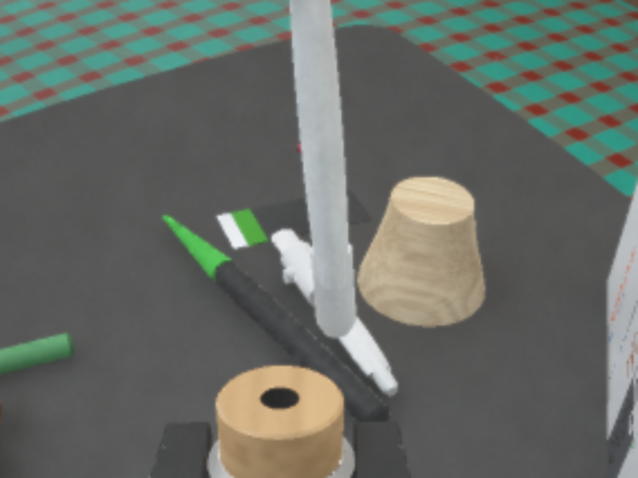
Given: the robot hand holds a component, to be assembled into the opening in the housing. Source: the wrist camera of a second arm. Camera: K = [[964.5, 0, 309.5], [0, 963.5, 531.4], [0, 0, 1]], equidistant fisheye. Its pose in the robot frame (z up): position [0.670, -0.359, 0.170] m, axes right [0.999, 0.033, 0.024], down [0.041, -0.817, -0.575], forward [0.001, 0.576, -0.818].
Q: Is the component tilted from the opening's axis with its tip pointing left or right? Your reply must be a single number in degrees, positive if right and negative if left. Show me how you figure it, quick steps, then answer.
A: Tip at [337, 330]
30 mm back along its center line: [314, 49]
If it were straight, that would be at [341, 45]
The difference has a component of 28.2 px left
At about 11.41 px/mm, that's 28.2 / 11.41 = 2.5 mm
Its rear end leans asin(2.5 / 30) = 5° that way, so its tip points right
Answer: 5
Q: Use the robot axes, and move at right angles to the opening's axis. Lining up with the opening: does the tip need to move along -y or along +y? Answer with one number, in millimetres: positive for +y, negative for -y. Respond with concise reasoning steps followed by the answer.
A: Move right ≈ -6.2 mm, along [1.00, 0.04, 0.02]
Move farther from the camera ≈ 3.1 mm, along [-0.03, 0.98, -0.22]
y: -6.2 × 0.04 + 3.1 × 0.98 = 2.8 mm
Answer: 2.8
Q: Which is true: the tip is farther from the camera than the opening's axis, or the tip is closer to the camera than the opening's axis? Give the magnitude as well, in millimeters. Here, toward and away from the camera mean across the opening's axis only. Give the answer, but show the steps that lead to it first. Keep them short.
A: Tip at [337, 330], opening at [279, 398]
Gap along the axis ≈ 10.7 mm
Pushed straight in, it lands at [335, 414]
Its miss has a component of 16.2 px closer to the camera
Scale that way ≈ 5.15 px/mm
Offset = 16.2 / 5.15 = 3.1 mm
Answer: 3.1 mm closer
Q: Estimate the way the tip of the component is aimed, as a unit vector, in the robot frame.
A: [0.11, -0.18, -0.98]
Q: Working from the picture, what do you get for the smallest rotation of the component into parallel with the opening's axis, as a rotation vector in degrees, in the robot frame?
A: [-2, 5, -1]
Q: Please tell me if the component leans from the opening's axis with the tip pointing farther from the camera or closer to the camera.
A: farther
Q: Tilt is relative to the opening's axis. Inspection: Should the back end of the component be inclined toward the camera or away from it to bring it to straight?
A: The back end should be inclined 2° away from the camera.
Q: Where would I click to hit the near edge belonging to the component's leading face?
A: [337, 337]
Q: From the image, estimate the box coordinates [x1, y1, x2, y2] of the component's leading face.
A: [323, 322, 350, 337]
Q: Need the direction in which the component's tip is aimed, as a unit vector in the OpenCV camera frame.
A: [0.08, 0.71, 0.70]
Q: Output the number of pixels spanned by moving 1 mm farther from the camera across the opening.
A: 5.0
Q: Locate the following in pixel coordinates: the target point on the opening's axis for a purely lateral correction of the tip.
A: [277, 315]
